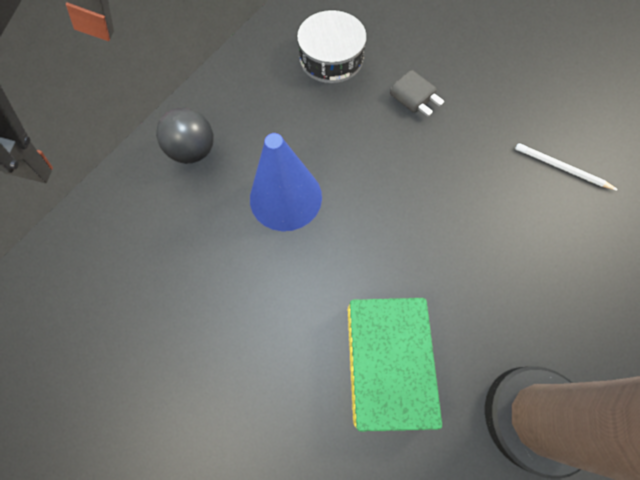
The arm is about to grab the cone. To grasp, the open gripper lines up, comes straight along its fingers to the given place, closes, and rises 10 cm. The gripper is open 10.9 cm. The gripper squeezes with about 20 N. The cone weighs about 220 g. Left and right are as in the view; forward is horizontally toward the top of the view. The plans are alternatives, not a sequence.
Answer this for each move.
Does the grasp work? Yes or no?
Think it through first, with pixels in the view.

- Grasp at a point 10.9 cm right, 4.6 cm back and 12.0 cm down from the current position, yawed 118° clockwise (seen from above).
Open fingertips: (207, 193) and (296, 255)
Their height above the table: 5.9 cm
Way in: clear.
Between the pads: nothing. They close 3.4 cm to the side of it.
Answer: No

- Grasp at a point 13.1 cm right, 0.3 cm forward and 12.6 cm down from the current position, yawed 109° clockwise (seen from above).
Open fingertips: (230, 160) and (325, 202)
Their height above the table: 5.4 cm
Way in: clear.
The fingers overlap it by 4.0 cm from their tips.
Width at the pads: 4.7 cm
Once gripped, the pads press on it about 20° from head-on.
Weight: about 220 g
Center of mass: (282, 183)
The pads can hold that.
Answer: Yes

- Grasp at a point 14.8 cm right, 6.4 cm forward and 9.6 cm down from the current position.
Open fingertips: (283, 158) and (301, 68)
Their height above the table: 8.3 cm
Way in: a finger hits the cone at (282, 142).
Answer: No
